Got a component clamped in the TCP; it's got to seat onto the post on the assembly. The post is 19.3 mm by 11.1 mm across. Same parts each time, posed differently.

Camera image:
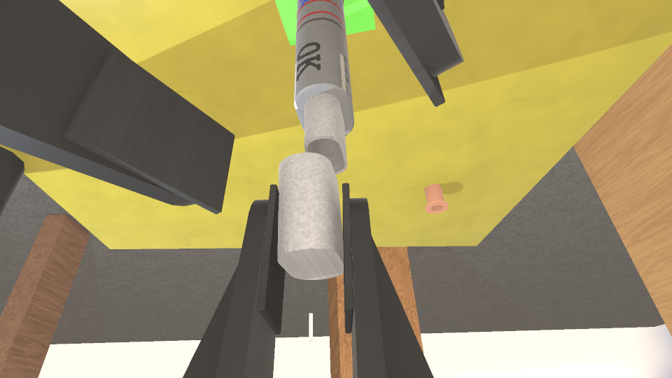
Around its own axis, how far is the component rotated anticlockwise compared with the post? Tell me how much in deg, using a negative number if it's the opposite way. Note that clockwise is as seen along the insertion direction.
0.9

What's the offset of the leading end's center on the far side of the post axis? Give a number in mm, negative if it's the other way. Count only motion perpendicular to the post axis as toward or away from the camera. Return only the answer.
1

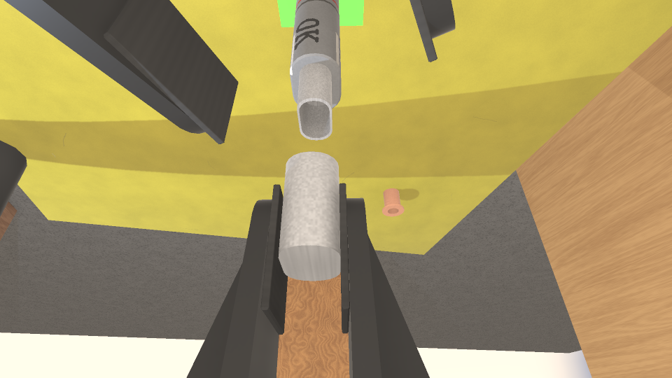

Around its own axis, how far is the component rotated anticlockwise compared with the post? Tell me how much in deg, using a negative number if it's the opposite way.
0.0

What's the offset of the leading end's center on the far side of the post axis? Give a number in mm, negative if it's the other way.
0
